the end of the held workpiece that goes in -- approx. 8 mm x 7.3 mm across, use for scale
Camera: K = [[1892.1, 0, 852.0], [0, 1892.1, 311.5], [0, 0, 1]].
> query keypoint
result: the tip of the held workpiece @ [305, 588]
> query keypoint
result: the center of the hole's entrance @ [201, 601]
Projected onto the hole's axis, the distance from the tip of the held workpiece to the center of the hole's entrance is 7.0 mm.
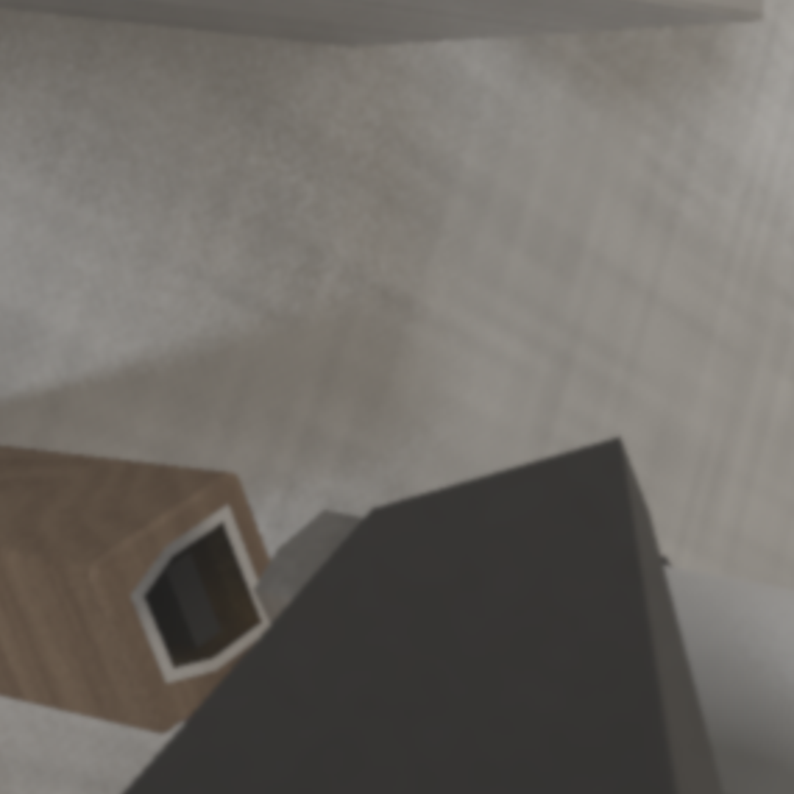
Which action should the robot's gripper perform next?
Swing the held workpiece's rear end 2.4° toward the top of the picture, pivoting on its leading end. Roll it 6.2° clockwise, as seen from its rear end. Move the held workpiece 2.1 mm toward the bottom of the picture and 2.6 mm to the near side. Then guide it straight in.
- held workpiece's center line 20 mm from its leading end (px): [518, 636]
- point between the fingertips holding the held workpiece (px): [558, 606]
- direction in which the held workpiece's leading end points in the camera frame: [-0.82, -0.07, 0.56]
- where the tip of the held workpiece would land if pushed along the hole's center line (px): [237, 577]
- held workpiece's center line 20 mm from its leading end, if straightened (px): [525, 623]
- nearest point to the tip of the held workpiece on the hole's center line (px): [269, 613]
